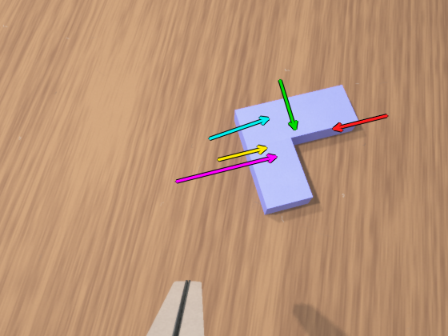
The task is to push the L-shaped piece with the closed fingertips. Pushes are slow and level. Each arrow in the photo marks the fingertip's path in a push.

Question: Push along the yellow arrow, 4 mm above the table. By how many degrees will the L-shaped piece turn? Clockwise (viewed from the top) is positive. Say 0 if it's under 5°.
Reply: 0
